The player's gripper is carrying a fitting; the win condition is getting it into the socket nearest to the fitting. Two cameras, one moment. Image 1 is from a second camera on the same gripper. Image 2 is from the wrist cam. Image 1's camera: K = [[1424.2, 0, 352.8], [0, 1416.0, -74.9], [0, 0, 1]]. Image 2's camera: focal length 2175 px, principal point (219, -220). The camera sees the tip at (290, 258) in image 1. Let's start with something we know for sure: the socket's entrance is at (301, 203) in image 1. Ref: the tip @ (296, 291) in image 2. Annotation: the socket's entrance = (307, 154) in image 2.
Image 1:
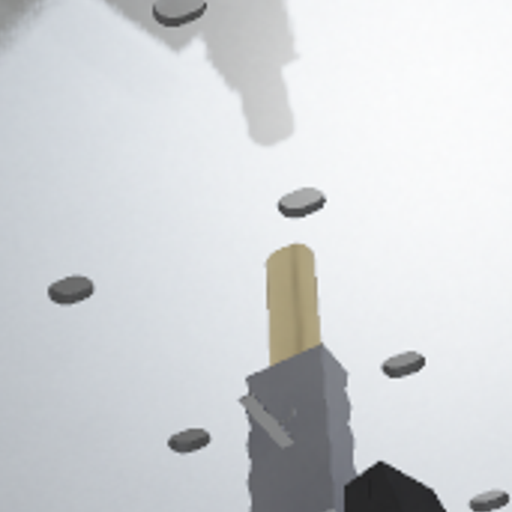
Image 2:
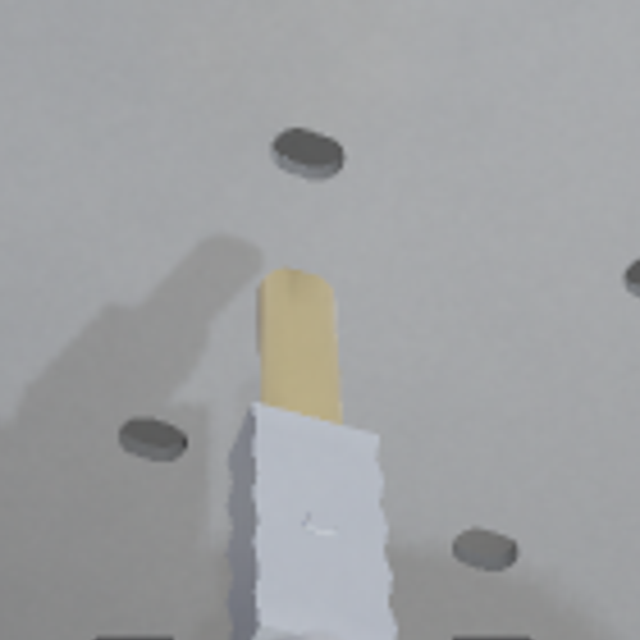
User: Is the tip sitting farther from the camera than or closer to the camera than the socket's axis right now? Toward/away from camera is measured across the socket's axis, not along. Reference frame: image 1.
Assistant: closer
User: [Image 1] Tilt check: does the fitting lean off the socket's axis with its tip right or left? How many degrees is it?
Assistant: left, 0.6°
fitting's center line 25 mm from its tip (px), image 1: (302, 479)
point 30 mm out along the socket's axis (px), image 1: (314, 441)
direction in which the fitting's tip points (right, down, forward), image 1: [-0.08, -0.52, 0.85]
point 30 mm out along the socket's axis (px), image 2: (326, 472)
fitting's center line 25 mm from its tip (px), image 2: (309, 588)
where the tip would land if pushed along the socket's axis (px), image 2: (291, 190)
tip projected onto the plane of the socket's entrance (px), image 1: (287, 183)
